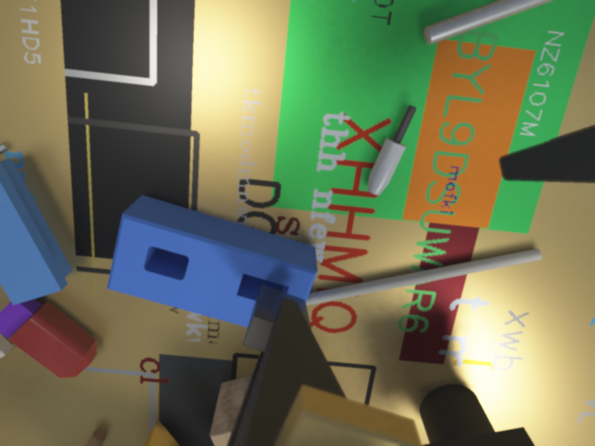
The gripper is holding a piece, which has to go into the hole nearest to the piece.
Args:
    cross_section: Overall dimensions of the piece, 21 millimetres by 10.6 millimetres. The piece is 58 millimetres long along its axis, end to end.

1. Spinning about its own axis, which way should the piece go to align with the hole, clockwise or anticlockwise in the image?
It should go anticlockwise.

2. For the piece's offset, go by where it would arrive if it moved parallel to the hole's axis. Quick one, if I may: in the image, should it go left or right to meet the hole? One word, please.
left

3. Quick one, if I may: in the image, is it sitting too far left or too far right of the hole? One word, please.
right

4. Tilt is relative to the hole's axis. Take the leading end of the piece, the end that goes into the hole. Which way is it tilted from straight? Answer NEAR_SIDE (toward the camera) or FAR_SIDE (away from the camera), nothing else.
FAR_SIDE
